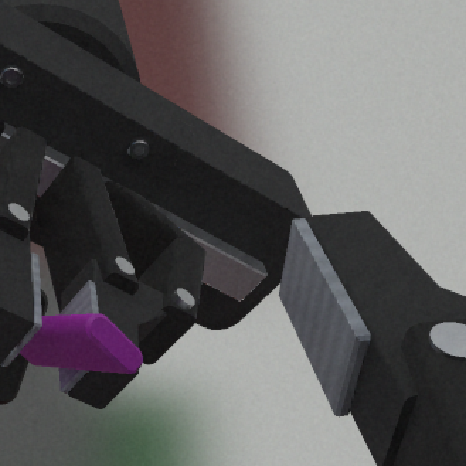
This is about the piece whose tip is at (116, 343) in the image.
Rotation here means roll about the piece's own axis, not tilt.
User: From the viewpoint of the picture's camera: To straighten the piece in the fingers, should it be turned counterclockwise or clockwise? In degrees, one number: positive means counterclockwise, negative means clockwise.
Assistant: 19
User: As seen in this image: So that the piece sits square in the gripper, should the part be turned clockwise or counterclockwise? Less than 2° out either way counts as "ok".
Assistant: counterclockwise
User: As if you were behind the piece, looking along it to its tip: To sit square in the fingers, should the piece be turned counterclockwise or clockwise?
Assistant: clockwise
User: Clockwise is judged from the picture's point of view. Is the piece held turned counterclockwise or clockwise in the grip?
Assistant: clockwise
